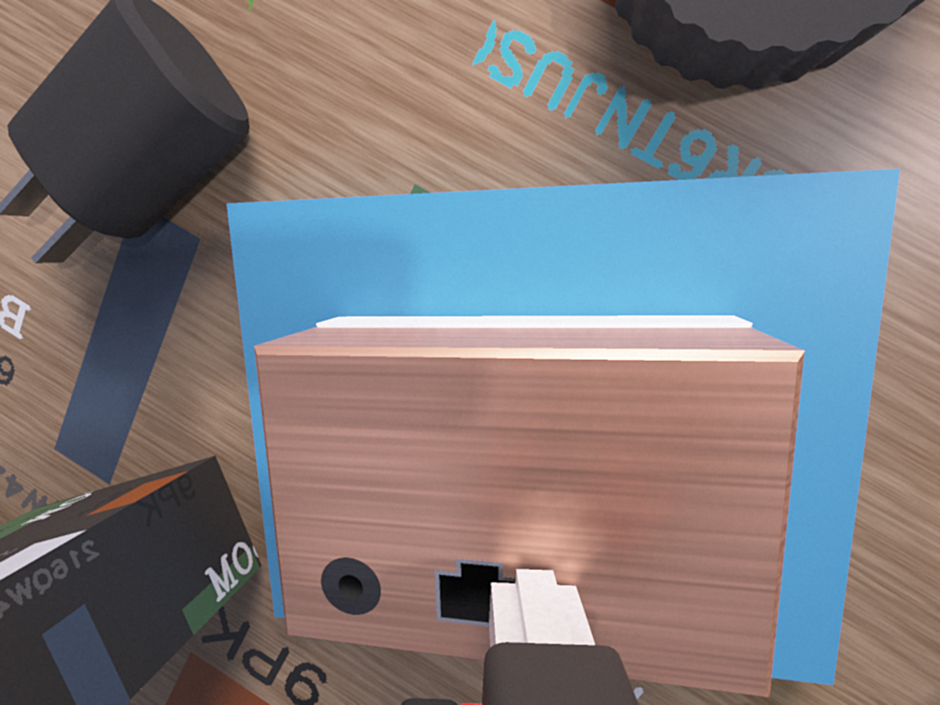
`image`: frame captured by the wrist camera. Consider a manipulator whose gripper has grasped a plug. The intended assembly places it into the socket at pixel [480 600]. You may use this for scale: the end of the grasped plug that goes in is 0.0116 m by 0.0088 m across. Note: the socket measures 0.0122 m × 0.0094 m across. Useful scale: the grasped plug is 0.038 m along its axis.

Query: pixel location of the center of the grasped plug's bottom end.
x=531, y=604
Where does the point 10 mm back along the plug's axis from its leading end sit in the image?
x=542, y=660
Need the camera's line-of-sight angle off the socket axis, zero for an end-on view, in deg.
38
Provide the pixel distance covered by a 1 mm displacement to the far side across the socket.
6.0
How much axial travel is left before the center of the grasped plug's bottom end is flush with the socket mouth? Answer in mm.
1 mm
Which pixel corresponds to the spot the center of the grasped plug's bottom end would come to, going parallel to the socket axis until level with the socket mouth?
x=532, y=598
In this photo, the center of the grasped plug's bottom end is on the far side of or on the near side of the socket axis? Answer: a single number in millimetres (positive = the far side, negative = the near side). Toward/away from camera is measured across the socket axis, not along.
-2
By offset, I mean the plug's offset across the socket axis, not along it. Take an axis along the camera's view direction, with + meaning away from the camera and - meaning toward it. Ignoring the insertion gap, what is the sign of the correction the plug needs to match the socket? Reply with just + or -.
+
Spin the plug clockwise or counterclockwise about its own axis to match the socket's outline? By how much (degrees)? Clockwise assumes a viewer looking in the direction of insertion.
4° counterclockwise
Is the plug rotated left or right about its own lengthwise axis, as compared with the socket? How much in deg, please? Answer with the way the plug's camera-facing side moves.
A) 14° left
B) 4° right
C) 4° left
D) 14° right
B
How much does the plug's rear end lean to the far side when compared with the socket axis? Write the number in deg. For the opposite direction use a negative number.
-3
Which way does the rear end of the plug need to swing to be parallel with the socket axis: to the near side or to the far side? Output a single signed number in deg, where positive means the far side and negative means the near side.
3
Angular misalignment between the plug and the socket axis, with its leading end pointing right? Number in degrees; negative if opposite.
-11
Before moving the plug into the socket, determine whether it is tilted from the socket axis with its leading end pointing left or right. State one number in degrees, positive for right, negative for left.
-11
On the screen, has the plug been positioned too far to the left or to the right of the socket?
It has been positioned too far to the right.
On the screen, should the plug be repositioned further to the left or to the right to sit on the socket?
It should be repositioned further to the left.
